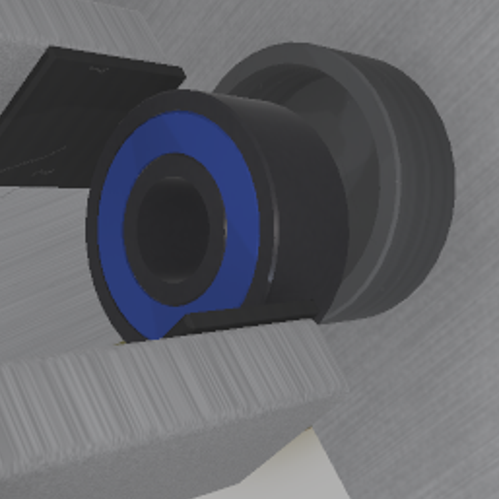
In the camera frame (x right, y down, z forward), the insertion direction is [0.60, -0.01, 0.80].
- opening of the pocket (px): (281, 185)
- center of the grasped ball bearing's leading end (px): (247, 229)
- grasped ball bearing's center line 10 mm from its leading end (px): (178, 229)
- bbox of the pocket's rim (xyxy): [195, 63, 380, 306]
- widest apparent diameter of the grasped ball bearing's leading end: 257 px
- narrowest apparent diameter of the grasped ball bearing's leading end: 188 px
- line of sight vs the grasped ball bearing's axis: 43.5°
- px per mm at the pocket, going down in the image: 8.3
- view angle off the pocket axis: 41.3°
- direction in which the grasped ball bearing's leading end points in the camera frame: [0.60, -0.01, 0.80]
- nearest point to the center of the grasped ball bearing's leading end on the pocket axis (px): (223, 183)
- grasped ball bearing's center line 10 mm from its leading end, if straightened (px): (179, 230)
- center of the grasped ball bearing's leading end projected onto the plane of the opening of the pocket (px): (303, 229)
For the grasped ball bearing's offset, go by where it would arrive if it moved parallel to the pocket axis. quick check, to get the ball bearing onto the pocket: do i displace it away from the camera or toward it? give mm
away from the camera, 3.7 mm
